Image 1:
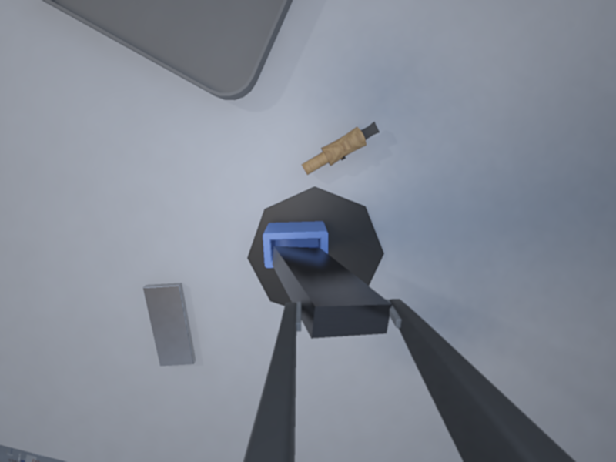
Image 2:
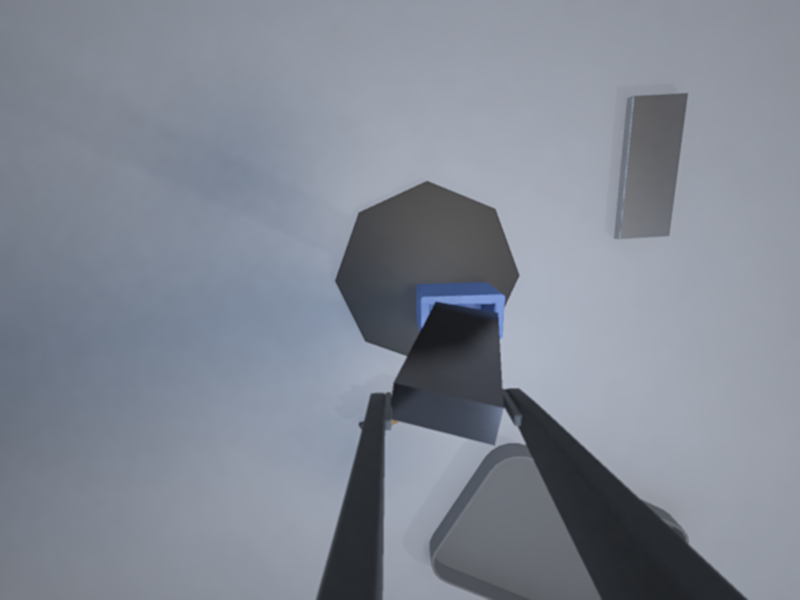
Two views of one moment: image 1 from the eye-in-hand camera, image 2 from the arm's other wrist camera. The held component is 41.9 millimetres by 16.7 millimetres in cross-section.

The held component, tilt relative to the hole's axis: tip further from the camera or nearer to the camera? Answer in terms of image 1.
further

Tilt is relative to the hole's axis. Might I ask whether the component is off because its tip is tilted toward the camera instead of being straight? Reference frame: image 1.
No

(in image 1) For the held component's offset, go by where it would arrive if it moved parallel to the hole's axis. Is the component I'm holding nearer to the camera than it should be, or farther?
It's farther than it should be.

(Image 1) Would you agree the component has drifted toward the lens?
No

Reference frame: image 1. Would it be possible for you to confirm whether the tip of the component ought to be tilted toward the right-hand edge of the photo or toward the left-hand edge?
It ought to be tilted toward the right-hand edge.

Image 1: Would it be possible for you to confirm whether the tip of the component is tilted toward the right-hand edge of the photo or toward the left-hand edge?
It is tilted toward the left-hand edge.

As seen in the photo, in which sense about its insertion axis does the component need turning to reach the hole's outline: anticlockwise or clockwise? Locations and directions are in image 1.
anticlockwise

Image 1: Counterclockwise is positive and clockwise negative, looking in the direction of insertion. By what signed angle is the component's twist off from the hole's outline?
-8°

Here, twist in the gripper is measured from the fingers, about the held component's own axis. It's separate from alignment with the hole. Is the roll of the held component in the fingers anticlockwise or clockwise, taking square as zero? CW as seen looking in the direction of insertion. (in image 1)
clockwise
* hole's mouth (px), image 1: (296, 250)
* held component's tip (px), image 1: (296, 256)
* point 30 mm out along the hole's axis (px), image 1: (295, 261)
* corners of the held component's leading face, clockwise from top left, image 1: (273, 246), (320, 247), (317, 265), (272, 264)
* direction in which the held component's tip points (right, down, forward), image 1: [-0.28, -0.20, 0.94]
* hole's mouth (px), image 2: (462, 318)
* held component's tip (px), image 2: (464, 318)
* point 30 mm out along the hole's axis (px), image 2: (472, 333)
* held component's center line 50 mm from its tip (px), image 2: (457, 348)
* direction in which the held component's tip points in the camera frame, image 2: [0.24, -0.28, 0.93]
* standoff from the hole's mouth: 8.5 mm
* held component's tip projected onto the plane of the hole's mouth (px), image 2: (461, 314)
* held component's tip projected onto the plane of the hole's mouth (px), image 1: (296, 252)
